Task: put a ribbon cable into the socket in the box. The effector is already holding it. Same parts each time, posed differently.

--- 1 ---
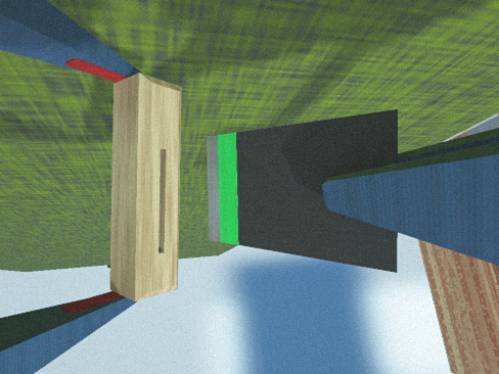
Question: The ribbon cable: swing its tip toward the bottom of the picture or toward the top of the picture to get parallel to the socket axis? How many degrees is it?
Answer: 0°
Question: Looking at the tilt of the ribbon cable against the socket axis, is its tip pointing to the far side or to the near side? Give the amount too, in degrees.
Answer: 0°
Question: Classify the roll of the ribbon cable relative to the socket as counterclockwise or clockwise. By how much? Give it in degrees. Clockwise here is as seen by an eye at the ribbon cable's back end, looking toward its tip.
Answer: Counterclockwise, 4°
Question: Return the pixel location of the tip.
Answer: [208, 188]
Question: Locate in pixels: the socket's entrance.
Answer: [163, 200]

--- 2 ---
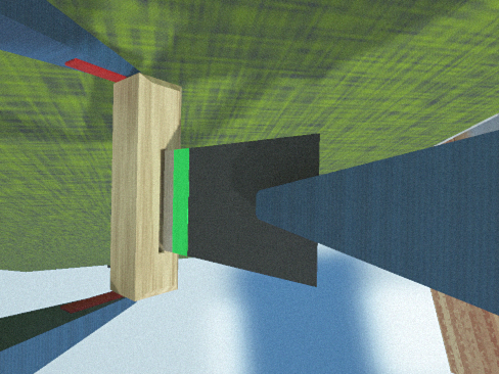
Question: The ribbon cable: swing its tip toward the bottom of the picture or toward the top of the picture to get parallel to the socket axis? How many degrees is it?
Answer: 0°
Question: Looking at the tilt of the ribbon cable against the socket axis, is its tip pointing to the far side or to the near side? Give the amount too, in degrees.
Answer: 0°
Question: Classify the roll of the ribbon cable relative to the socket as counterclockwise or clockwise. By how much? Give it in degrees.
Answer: 0°
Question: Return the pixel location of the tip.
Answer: [164, 200]
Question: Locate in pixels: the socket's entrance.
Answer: [163, 200]

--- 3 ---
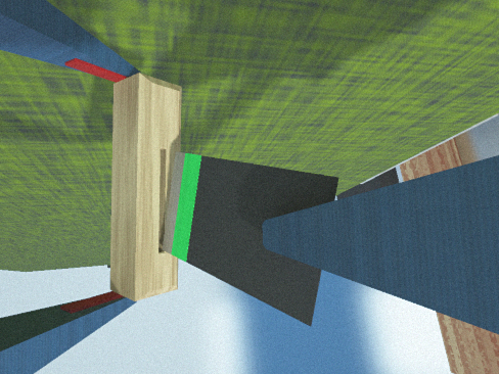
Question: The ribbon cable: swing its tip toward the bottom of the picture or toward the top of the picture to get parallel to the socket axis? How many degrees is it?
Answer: Down, 9°
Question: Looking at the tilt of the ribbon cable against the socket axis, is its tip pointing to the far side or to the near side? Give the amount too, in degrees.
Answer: Near side, 1°
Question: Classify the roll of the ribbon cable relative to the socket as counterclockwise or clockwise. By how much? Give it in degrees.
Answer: Clockwise, 1°
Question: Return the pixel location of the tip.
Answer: [169, 201]
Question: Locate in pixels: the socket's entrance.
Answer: [163, 200]
